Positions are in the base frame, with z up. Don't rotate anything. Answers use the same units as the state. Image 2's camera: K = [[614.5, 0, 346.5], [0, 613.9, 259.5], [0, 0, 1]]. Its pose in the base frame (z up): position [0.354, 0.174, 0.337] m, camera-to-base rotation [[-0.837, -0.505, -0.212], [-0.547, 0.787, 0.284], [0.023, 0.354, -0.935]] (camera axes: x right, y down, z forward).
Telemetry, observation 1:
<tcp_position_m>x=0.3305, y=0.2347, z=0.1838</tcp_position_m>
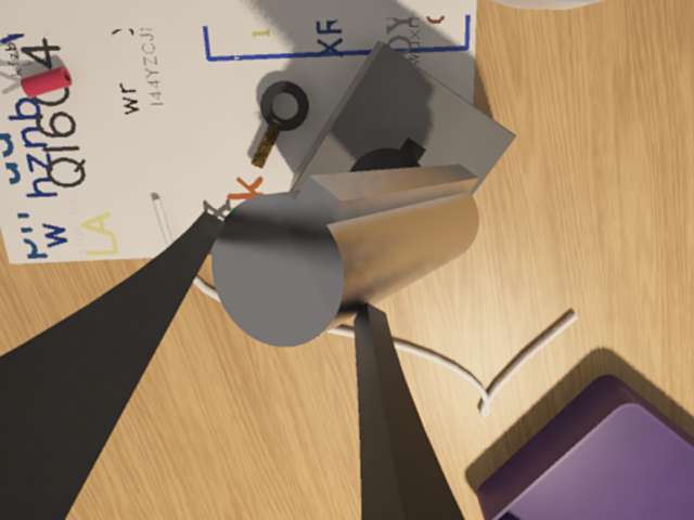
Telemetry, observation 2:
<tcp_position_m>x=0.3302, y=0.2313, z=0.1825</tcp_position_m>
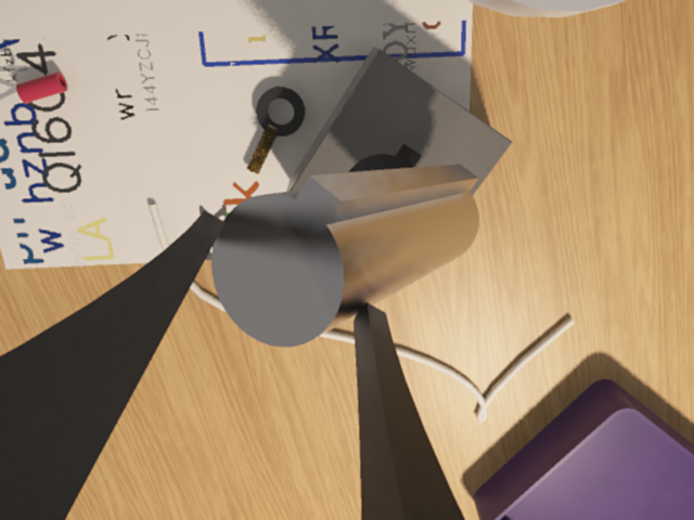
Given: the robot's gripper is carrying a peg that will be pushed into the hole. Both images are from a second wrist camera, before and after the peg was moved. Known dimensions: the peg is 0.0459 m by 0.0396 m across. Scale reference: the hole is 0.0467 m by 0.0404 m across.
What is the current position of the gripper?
x=0.3302, y=0.2313, z=0.1825

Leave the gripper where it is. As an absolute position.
x=0.3302, y=0.2313, z=0.1825
